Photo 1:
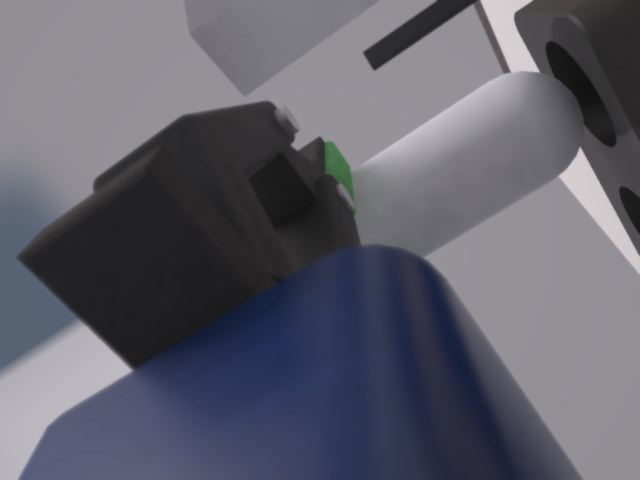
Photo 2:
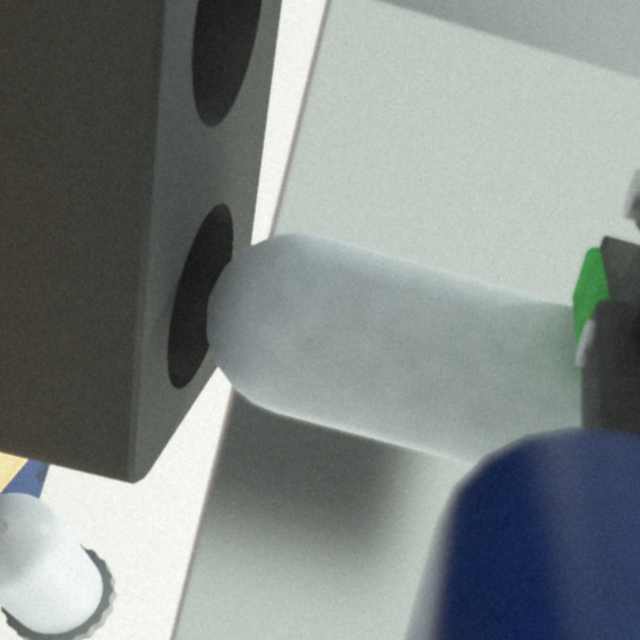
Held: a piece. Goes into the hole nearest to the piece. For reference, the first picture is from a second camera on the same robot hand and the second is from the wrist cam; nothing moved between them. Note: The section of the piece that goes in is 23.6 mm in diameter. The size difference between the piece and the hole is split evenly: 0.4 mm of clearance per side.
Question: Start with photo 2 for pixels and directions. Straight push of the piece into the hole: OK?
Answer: Yes. It's lined up and straight, so push it straight in.
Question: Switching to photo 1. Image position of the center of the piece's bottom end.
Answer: (572, 98)
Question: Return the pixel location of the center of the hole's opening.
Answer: (579, 94)
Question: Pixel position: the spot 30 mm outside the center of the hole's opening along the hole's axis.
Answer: (446, 176)
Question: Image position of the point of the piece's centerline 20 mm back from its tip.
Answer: (483, 154)
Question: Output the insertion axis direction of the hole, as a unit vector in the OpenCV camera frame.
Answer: [0.83, -0.51, -0.24]
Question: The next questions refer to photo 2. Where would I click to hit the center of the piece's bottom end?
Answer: (213, 300)
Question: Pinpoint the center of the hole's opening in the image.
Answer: (202, 297)
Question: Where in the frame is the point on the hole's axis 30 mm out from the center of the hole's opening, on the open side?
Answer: (431, 357)
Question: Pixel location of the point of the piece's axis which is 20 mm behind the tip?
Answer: (366, 342)
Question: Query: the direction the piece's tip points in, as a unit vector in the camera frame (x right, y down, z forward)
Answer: [-0.96, -0.26, -0.08]
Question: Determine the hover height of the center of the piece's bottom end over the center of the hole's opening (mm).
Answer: 1.5
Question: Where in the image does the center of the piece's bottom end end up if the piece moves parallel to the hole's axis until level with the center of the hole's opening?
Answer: (202, 297)
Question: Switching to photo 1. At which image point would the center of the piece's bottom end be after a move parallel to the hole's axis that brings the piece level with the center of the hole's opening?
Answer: (579, 94)
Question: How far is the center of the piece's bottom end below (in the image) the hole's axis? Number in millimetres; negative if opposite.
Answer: -0.1
